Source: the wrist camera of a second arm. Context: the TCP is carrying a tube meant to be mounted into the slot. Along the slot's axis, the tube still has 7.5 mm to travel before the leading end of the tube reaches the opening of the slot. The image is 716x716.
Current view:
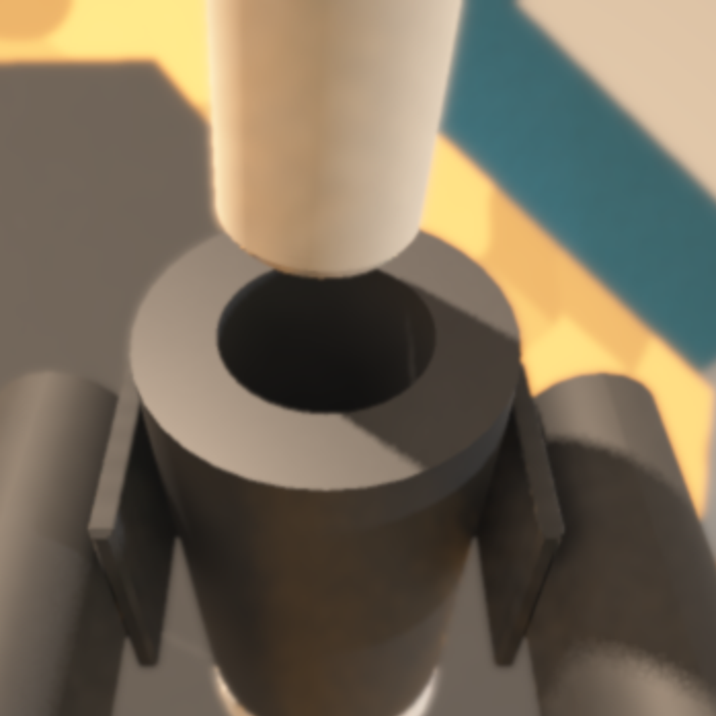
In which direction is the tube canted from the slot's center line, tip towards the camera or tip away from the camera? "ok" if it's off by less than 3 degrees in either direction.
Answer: ok

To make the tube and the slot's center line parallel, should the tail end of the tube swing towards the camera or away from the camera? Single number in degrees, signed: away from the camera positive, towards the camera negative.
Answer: -1

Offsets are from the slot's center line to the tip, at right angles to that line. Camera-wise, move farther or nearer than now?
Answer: Nearer

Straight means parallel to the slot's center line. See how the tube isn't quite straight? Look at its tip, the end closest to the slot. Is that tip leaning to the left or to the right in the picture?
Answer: Left

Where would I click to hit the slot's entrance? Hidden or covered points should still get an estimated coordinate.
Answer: (326, 331)

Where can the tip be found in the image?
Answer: (318, 218)

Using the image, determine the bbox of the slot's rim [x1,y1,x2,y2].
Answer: [216, 260, 436, 413]

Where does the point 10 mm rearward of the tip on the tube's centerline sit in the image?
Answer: (328, 67)

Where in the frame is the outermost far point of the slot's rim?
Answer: (325, 259)

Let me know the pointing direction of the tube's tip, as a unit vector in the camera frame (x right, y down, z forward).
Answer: [-0.07, 0.59, 0.80]

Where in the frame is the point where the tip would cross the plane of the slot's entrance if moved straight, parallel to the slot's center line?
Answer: (319, 304)
